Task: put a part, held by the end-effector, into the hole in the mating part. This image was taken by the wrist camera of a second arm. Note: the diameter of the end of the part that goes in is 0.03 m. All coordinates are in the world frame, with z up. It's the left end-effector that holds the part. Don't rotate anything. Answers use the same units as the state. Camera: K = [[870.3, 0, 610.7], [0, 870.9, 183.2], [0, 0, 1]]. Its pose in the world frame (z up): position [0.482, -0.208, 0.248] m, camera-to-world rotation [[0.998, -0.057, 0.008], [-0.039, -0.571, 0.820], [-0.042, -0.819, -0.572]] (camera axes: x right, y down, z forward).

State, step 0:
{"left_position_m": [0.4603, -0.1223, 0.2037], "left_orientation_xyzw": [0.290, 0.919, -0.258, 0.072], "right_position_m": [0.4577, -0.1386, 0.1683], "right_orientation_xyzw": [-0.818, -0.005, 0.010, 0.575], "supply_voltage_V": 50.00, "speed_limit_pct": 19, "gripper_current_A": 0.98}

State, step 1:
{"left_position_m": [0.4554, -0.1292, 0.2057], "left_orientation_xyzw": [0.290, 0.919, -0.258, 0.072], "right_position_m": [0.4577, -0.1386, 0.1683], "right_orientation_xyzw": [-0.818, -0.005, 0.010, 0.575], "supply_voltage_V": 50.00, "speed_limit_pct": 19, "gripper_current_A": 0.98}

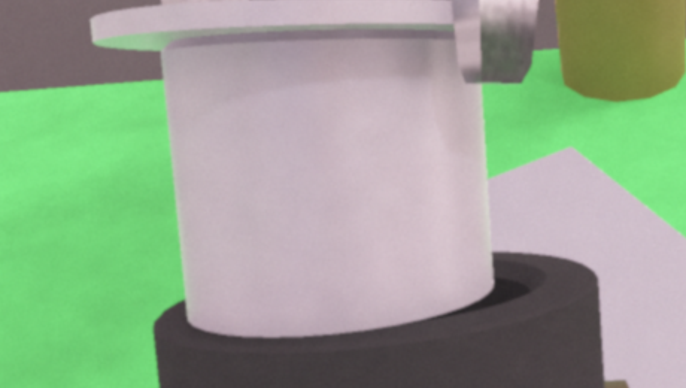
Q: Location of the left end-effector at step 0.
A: [0.4603, -0.1223, 0.2037]
